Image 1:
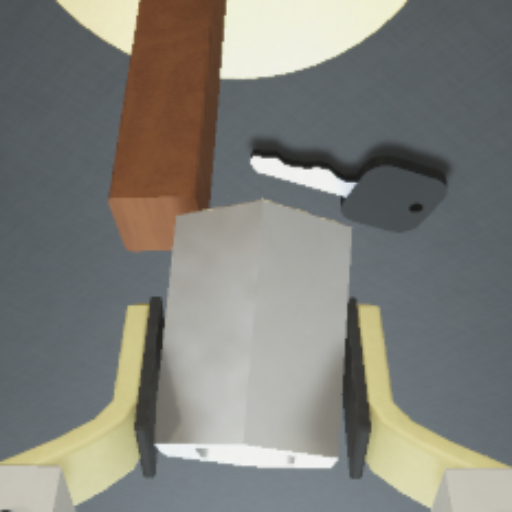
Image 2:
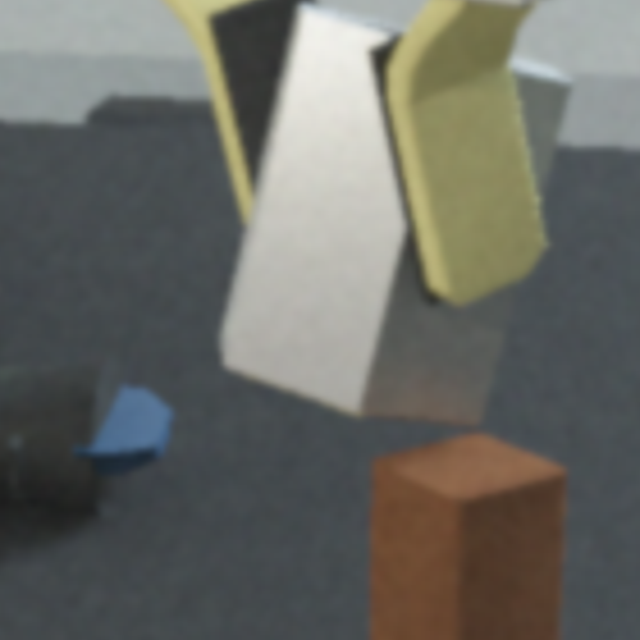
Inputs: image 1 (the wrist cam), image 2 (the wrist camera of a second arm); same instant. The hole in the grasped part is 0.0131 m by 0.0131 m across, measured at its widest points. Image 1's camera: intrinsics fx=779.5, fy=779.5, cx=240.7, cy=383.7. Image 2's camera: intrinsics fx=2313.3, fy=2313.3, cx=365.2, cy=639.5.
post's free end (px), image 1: [159, 225]
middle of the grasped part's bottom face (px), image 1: [264, 238]
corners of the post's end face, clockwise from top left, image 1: [106, 198], [195, 196], [207, 250], [126, 251]
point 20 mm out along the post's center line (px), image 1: [145, 344]
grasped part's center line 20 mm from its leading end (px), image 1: [252, 376]
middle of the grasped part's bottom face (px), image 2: [347, 381]
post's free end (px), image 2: [469, 465]
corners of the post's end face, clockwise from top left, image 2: [367, 459], [478, 432], [572, 471], [459, 501]
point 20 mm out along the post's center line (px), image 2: [476, 240]
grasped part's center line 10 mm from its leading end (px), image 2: [374, 275]
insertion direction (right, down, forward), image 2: [-0.01, 0.91, 0.41]
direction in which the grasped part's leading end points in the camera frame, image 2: [-0.24, 0.92, 0.30]
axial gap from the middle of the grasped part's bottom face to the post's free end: 4 mm
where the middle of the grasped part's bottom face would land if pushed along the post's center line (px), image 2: [347, 421]
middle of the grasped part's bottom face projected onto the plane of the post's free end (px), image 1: [265, 217]

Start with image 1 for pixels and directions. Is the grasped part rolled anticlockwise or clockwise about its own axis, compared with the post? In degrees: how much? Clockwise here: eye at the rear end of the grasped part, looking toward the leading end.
4° clockwise

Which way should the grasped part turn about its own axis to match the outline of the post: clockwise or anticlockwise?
anticlockwise

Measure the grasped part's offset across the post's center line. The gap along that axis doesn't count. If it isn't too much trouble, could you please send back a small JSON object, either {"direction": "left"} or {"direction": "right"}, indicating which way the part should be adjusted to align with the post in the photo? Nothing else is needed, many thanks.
{"direction": "left"}

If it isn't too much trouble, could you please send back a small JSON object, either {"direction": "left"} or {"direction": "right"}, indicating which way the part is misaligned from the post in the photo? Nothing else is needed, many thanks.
{"direction": "right"}

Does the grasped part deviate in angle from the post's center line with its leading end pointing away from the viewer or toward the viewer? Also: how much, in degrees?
15° toward

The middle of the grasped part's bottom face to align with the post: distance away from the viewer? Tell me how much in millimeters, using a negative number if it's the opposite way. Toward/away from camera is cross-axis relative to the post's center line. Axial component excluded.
+4

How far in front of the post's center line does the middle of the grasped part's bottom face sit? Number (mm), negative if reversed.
+4
